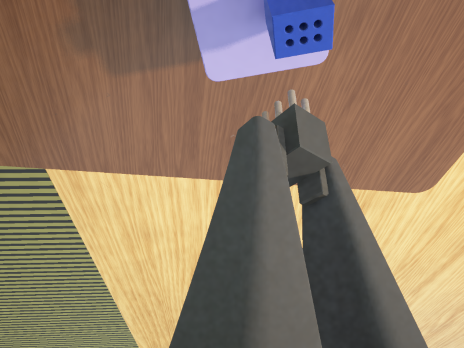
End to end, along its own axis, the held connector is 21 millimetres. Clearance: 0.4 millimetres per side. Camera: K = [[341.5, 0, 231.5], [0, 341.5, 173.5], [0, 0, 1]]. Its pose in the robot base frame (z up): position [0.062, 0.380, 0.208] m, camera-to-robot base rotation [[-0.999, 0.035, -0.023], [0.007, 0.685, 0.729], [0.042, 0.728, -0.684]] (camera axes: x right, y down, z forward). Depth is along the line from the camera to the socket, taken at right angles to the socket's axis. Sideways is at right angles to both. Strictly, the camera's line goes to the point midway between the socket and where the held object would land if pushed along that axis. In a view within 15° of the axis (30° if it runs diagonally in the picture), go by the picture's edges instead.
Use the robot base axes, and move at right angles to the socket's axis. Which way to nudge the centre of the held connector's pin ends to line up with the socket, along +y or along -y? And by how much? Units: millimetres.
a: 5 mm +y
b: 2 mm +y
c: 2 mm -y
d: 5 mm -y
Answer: c

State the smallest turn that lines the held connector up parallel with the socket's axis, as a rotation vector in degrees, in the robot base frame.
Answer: [10, -3, 0]

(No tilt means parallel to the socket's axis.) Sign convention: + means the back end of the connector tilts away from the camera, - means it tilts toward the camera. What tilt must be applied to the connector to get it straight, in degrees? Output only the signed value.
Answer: -8

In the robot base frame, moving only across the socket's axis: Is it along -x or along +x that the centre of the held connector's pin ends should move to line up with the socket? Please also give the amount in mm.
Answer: -x, 13 mm

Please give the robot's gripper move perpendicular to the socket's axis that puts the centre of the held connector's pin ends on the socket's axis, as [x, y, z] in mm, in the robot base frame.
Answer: [-12.8, -1.5, 0.0]

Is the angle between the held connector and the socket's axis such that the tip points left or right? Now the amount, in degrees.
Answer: right, 6°

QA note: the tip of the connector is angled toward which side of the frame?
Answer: Right

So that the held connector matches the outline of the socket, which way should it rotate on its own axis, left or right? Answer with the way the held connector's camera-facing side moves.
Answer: right

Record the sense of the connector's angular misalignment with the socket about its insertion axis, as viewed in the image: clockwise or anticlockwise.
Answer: anticlockwise

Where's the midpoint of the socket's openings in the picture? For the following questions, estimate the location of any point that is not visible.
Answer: (303, 33)

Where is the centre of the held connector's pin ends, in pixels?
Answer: (284, 107)

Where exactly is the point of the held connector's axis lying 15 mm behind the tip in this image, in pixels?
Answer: (289, 150)

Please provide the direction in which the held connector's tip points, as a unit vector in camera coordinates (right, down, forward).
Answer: [0.01, -0.83, 0.55]

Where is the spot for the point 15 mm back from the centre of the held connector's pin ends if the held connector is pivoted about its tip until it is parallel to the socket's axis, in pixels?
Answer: (293, 143)

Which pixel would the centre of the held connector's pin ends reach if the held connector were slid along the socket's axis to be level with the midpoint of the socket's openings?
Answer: (267, 38)
